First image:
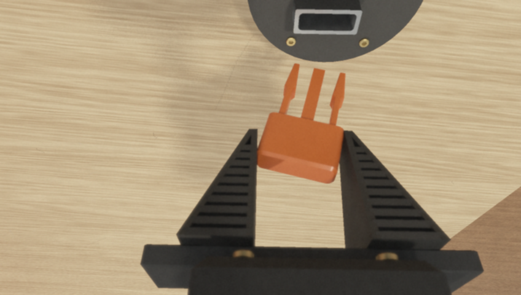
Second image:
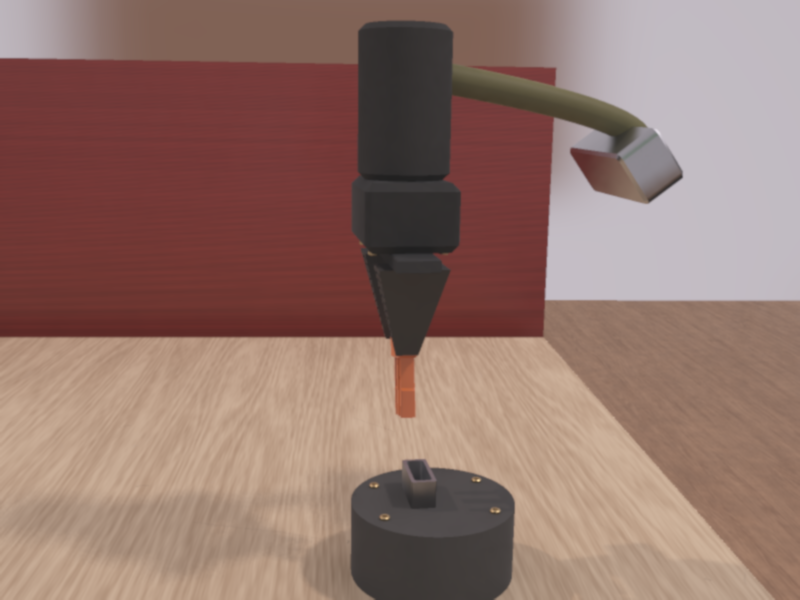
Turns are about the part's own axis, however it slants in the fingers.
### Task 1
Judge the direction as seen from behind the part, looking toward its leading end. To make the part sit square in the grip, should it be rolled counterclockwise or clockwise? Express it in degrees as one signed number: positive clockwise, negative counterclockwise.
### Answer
-1
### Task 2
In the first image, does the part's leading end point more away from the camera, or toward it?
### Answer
away
